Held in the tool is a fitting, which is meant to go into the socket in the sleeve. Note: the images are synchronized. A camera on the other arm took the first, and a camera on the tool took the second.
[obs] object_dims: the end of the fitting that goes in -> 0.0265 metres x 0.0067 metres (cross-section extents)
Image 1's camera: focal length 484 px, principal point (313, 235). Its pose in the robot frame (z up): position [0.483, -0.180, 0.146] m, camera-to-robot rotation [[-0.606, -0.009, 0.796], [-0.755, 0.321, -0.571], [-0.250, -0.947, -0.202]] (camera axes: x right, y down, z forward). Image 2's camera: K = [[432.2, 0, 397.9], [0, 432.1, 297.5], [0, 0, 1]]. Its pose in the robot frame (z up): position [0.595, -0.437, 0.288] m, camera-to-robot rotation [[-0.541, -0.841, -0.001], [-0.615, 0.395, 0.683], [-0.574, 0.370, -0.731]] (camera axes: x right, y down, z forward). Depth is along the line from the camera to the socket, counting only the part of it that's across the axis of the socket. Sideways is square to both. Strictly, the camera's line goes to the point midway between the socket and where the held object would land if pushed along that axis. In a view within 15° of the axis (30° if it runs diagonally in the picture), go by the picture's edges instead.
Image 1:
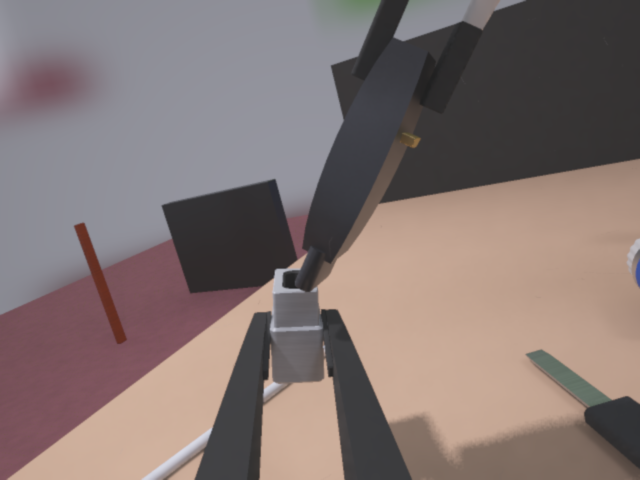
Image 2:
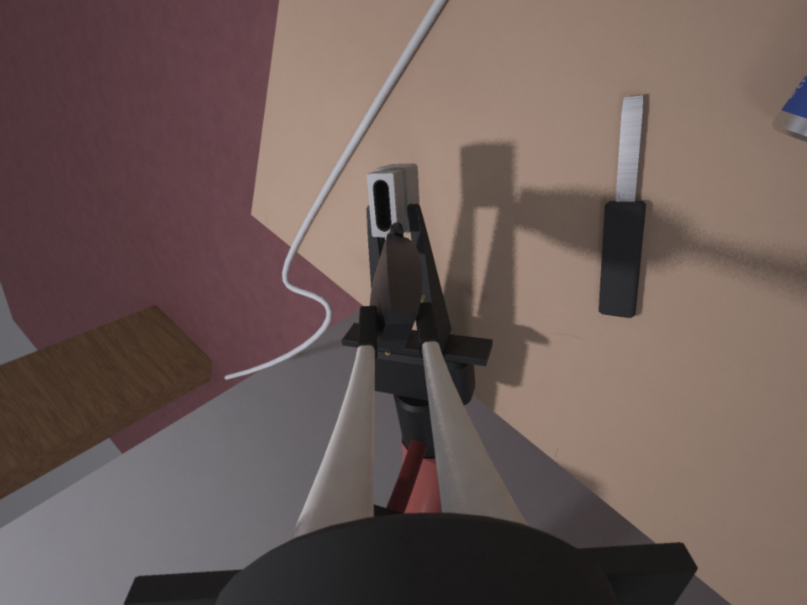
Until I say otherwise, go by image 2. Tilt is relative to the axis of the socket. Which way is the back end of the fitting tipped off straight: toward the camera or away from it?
The back end is tipped toward the camera.

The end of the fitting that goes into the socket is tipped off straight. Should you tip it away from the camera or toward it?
toward

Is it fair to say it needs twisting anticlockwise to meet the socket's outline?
Yes

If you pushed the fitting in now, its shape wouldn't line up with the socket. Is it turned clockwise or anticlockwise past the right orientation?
It's turned clockwise past it.

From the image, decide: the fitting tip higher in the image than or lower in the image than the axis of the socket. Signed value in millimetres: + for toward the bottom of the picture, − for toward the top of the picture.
20.5

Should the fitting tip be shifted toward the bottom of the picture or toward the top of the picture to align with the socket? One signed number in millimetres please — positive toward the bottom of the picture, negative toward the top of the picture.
-20.5

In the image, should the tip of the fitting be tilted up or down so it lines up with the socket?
down

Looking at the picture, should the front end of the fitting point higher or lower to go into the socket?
lower

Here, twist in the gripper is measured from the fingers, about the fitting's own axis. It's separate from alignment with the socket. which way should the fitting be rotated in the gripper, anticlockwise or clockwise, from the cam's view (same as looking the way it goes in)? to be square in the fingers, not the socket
anticlockwise

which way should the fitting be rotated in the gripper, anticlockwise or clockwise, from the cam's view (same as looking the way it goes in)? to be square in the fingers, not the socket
anticlockwise

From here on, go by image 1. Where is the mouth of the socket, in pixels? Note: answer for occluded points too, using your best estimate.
(295, 278)

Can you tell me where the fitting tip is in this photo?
(312, 279)

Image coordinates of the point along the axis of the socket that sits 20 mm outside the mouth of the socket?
(293, 230)

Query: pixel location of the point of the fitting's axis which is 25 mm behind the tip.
(339, 219)

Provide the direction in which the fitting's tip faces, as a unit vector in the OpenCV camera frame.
[-0.38, 0.87, 0.32]

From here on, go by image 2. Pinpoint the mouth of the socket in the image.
(382, 206)

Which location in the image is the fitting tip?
(391, 241)

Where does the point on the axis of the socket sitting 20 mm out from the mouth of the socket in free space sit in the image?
(367, 213)

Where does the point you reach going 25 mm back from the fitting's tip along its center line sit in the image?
(393, 262)

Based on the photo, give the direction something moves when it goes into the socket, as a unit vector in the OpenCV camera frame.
[0.38, -0.37, 0.85]

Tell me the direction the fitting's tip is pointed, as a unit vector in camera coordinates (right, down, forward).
[-0.04, -0.54, 0.84]

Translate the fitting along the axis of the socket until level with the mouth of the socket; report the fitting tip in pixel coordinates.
(395, 239)

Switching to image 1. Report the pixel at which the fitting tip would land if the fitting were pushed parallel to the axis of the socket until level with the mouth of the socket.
(312, 291)
